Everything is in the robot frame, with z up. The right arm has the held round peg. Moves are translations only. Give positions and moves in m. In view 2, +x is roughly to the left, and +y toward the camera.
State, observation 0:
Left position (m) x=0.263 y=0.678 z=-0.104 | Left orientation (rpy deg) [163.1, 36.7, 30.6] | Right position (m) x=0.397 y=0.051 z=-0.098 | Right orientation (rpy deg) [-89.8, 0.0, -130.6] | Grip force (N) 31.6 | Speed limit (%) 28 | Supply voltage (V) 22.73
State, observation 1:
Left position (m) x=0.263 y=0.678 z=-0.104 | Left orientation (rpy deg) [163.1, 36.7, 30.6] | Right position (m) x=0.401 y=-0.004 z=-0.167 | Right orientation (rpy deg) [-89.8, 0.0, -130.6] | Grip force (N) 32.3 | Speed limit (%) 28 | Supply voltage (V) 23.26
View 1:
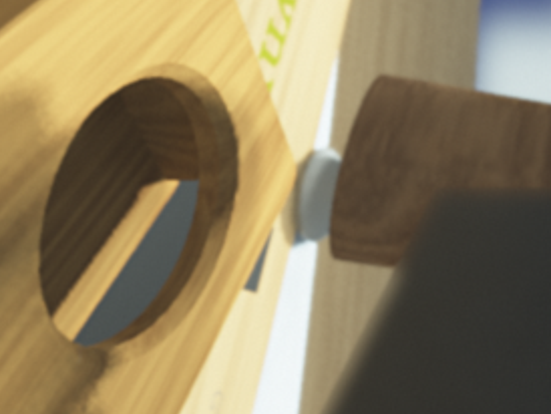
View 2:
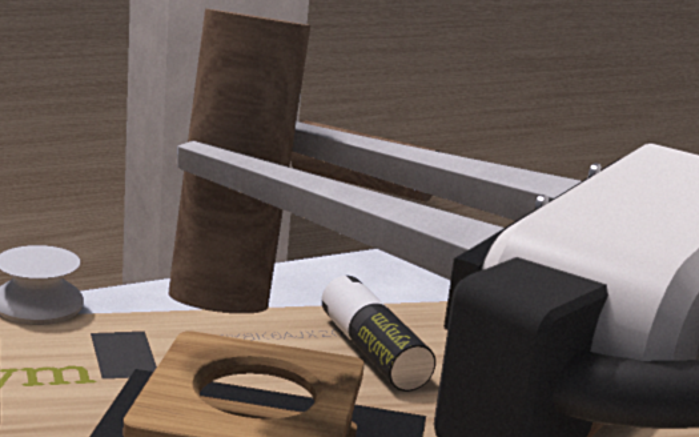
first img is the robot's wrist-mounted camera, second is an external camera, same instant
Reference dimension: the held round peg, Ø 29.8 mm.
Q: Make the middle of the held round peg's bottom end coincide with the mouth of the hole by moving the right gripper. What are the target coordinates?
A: x=0.389 y=0.009 z=-0.188
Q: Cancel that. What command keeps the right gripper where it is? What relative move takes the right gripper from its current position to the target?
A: x=0.000 y=0.000 z=0.000
